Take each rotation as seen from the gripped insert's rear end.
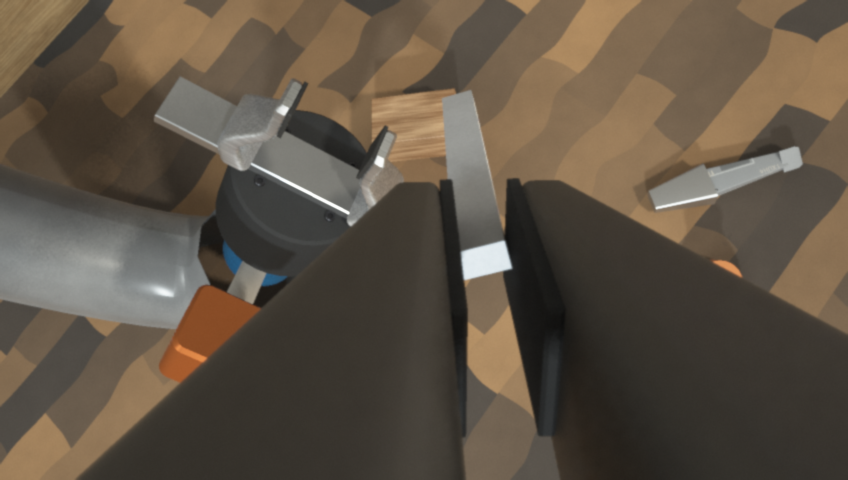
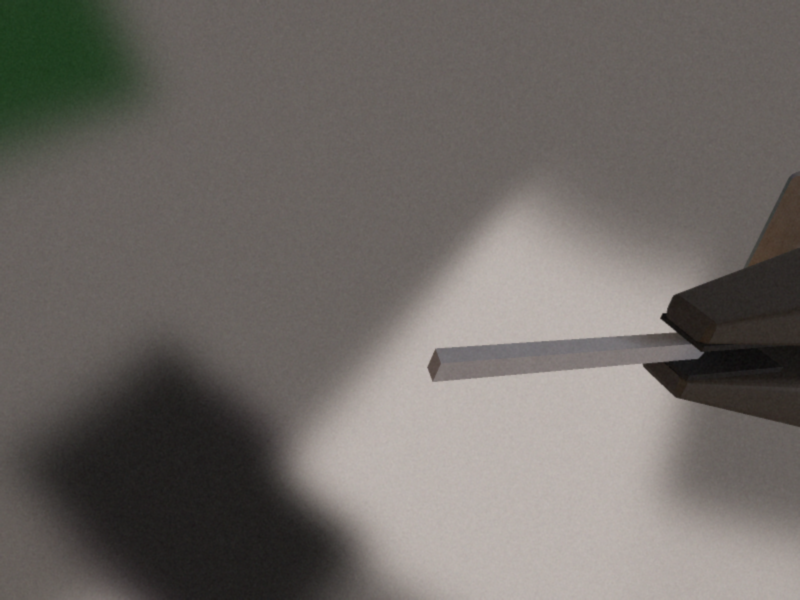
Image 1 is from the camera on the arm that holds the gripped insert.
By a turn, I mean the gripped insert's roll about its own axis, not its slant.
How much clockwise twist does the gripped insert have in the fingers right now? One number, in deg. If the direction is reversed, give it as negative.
-15

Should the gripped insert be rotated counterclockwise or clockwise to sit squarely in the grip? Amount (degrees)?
15° clockwise

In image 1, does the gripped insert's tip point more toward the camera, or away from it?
away
